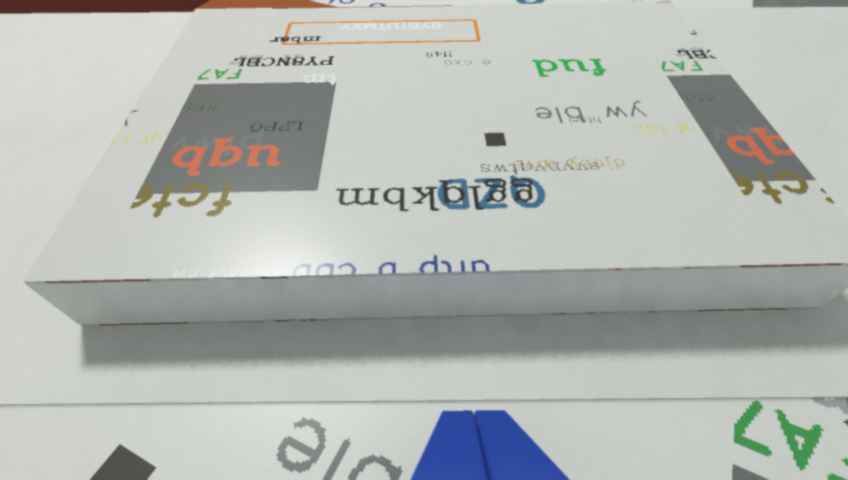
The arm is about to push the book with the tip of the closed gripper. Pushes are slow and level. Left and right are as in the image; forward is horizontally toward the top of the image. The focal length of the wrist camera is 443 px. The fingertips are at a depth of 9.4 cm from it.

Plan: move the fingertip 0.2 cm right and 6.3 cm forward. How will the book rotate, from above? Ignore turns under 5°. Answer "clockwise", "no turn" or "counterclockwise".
no turn

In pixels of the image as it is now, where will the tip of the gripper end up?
(463, 208)

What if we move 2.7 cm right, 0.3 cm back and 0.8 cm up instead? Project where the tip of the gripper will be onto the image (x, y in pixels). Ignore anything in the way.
(620, 435)

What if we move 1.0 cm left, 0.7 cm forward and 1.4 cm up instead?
(423, 371)

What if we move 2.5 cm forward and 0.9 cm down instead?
(463, 339)

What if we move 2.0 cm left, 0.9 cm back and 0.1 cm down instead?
(376, 477)

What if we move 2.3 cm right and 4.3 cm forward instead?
(546, 263)
